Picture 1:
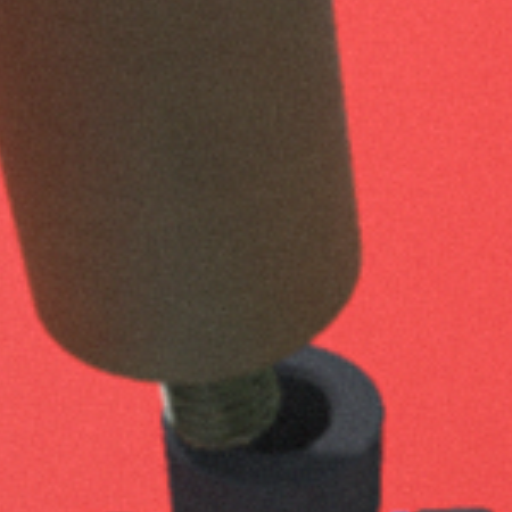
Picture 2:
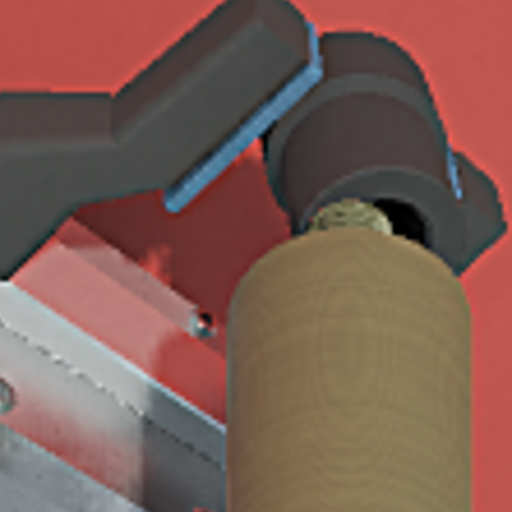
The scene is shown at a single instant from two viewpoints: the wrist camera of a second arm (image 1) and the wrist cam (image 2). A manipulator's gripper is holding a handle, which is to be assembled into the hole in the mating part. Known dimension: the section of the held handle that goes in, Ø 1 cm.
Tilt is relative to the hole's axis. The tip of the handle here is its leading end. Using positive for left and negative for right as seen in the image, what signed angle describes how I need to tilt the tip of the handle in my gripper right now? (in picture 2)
8°

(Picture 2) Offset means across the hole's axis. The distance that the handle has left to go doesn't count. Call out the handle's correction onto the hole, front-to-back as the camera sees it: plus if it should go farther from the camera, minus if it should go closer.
+3 mm

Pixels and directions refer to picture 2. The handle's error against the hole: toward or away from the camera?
Toward
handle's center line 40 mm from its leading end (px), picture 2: [349, 477]
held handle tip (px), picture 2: [350, 236]
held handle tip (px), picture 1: [223, 407]
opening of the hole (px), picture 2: [382, 245]
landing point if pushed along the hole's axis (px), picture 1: [223, 416]
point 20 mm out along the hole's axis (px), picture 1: [266, 215]
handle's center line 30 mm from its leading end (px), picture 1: [173, 126]
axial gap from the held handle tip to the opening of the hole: 1 mm
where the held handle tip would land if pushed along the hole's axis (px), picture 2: [348, 230]
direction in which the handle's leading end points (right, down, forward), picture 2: [0.00, -0.67, 0.75]
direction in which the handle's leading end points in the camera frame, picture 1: [0.07, 0.71, 0.70]

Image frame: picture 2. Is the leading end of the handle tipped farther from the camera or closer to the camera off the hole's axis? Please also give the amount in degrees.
closer, 1°
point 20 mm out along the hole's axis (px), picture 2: [411, 345]
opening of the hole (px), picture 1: [273, 406]
